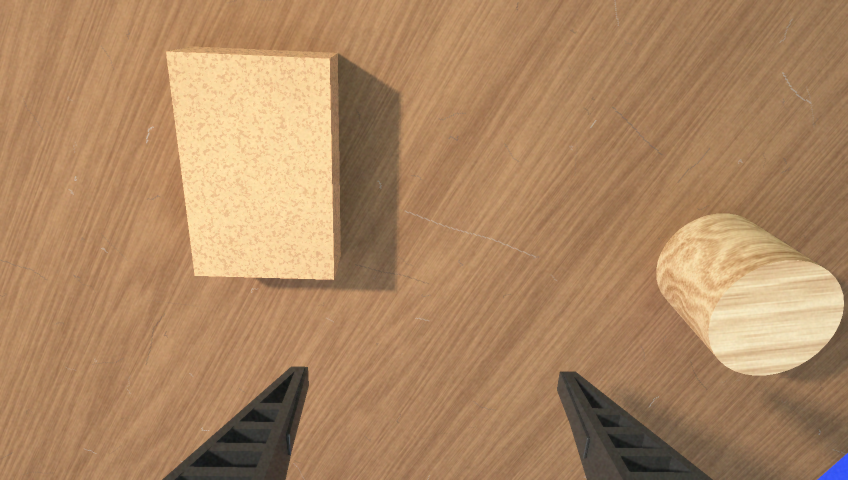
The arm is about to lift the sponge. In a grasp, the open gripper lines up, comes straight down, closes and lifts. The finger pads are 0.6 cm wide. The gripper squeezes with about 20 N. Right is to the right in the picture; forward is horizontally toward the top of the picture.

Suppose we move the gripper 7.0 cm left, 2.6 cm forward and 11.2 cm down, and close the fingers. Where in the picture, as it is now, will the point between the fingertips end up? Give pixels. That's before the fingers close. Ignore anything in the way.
[265, 174]

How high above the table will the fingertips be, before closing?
1.4 cm

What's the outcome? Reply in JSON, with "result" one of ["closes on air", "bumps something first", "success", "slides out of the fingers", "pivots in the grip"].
{"result": "success"}

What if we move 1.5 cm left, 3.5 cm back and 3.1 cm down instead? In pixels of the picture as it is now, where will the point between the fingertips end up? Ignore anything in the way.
[386, 405]

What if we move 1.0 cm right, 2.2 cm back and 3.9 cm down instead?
[456, 359]

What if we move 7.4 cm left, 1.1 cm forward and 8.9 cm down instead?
[245, 224]

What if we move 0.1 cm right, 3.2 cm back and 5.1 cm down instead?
[430, 366]
